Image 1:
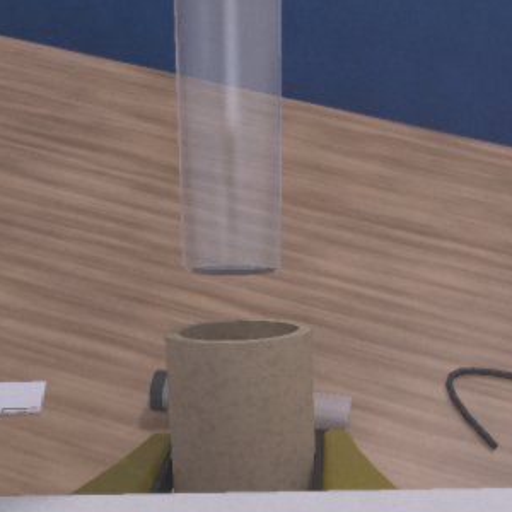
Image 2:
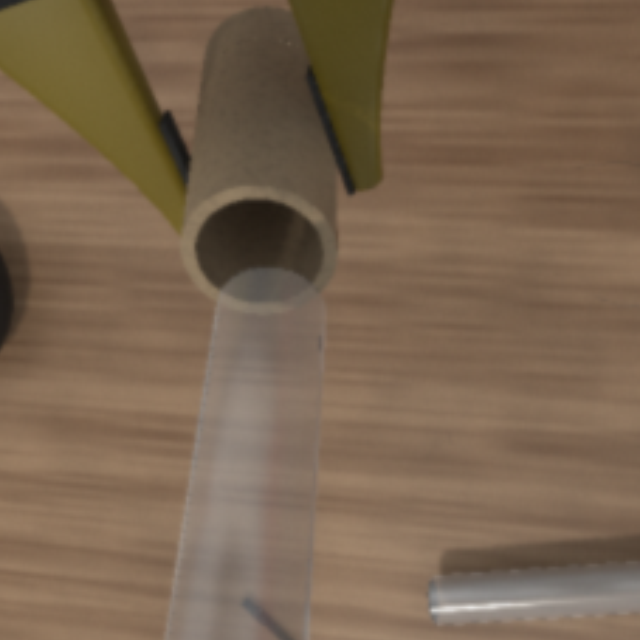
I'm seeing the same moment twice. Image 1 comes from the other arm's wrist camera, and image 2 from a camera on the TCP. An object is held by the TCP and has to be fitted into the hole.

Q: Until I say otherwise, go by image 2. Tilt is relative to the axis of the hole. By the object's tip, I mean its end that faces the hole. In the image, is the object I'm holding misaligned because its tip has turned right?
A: Yes
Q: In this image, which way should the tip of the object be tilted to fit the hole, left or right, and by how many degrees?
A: Left, 2 degrees
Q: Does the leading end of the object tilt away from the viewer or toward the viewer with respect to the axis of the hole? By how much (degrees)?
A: away, 1°
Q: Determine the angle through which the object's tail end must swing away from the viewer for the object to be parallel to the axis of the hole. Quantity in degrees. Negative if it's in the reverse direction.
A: 1
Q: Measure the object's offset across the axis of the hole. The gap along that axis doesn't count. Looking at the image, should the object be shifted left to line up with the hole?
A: Yes
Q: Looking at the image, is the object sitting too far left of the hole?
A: No
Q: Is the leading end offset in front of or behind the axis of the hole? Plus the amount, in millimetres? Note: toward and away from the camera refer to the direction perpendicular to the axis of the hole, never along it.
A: behind, 2.5 mm
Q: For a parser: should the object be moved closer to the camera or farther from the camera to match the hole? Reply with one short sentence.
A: It should be moved closer to the camera.
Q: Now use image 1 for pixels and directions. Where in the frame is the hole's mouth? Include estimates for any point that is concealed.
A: (239, 329)
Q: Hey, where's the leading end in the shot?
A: (232, 270)
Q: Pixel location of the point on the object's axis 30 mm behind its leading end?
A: (229, 81)
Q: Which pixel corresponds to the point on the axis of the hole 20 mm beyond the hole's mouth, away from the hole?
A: (233, 206)
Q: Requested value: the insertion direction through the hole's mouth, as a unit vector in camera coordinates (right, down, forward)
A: [0.02, 0.99, 0.16]
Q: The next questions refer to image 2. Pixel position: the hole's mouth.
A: (259, 253)
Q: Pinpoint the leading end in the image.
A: (272, 308)
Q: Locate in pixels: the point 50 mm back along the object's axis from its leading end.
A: (244, 569)
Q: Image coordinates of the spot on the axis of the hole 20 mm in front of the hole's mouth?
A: (254, 341)
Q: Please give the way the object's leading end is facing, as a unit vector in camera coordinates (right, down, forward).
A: [0.01, -0.76, 0.65]
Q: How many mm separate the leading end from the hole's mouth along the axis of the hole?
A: 9.6 mm
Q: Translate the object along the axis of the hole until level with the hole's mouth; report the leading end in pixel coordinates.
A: (274, 267)
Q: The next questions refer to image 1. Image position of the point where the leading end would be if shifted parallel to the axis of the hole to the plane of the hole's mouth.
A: (235, 326)
